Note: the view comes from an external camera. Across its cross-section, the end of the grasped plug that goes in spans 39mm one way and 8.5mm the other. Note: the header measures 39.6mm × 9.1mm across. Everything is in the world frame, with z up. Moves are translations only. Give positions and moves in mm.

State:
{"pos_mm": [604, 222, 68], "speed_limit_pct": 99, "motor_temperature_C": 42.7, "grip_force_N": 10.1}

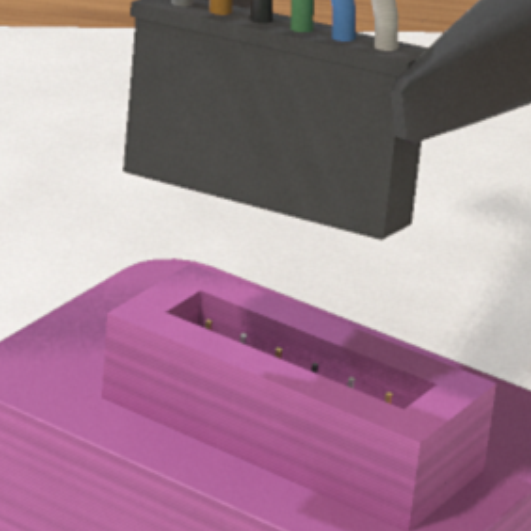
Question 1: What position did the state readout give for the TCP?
[604, 222, 68]

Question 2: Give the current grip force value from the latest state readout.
10.1 N

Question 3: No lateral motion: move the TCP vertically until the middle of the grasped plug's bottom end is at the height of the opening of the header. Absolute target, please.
[604, 222, 39]

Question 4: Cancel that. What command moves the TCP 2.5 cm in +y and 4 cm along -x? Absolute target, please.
[564, 247, 68]
